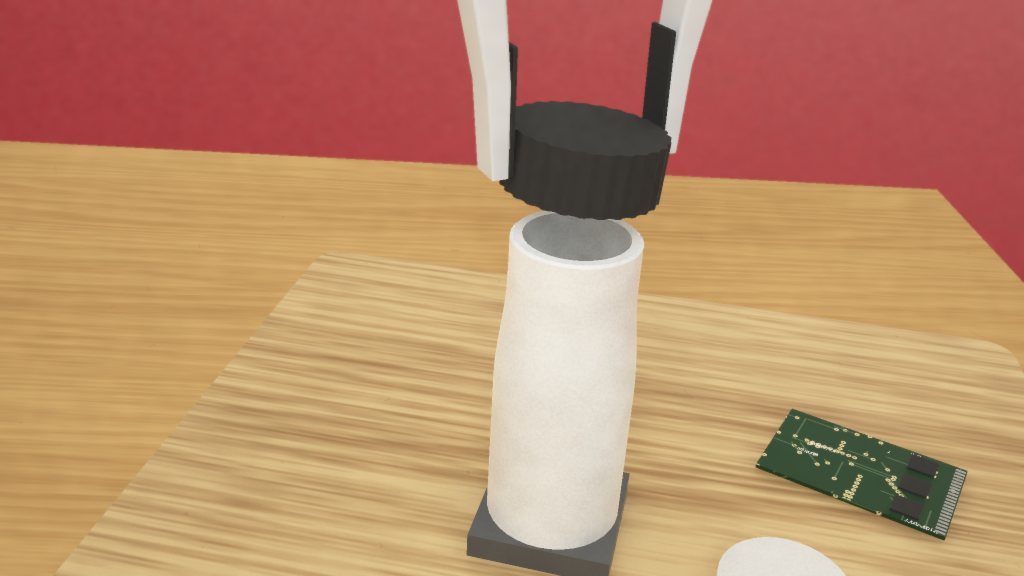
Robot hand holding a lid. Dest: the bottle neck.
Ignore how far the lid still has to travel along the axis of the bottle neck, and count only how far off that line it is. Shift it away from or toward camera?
Toward

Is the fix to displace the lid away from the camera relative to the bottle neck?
No

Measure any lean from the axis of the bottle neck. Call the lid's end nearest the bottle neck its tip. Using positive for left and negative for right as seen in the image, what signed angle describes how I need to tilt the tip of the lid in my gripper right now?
-4°

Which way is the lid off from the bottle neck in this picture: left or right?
left

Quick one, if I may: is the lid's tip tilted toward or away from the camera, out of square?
Toward
